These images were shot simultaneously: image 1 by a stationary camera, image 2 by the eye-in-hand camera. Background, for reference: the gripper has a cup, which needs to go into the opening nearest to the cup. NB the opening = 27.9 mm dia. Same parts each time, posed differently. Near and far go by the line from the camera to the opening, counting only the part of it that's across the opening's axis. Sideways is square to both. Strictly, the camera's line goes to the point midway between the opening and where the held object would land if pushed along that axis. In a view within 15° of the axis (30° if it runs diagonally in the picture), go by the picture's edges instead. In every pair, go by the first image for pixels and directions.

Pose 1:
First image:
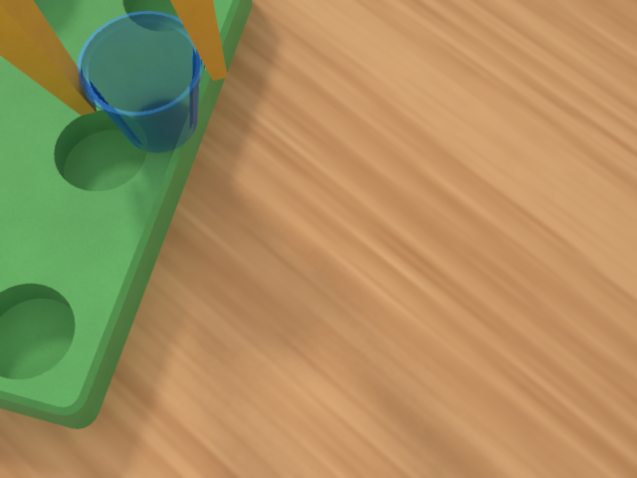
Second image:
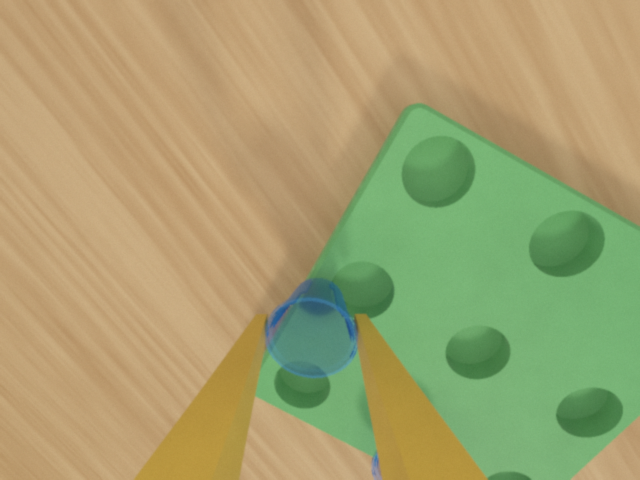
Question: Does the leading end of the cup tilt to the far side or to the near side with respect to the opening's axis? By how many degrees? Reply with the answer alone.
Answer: 3° to the near side
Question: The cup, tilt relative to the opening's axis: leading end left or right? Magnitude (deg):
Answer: 1° right

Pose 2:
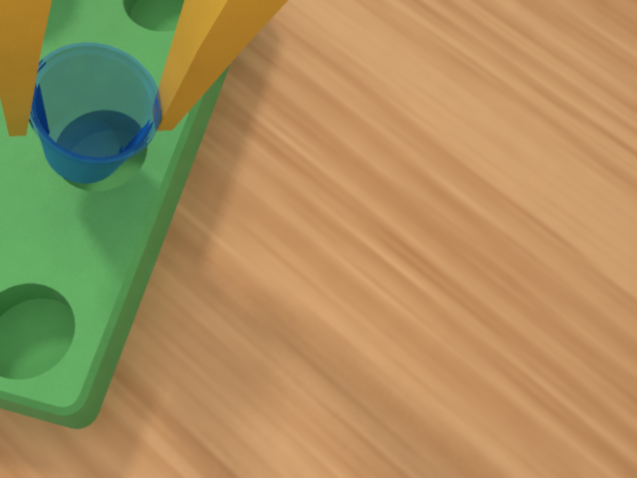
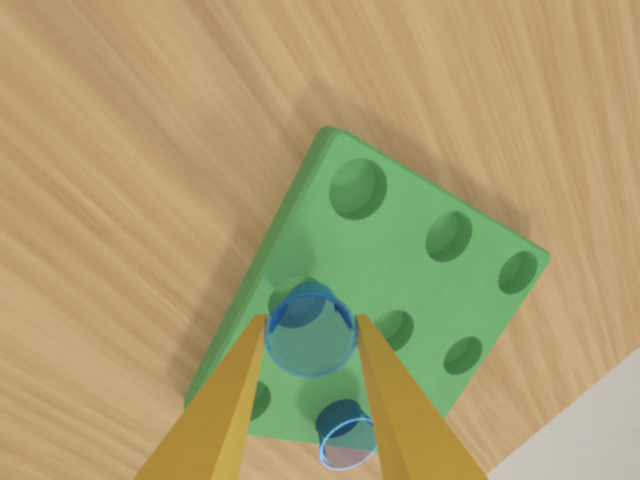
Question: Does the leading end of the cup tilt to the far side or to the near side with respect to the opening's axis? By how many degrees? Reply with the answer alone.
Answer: 12° to the far side
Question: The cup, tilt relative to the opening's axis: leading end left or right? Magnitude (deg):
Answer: 15° left
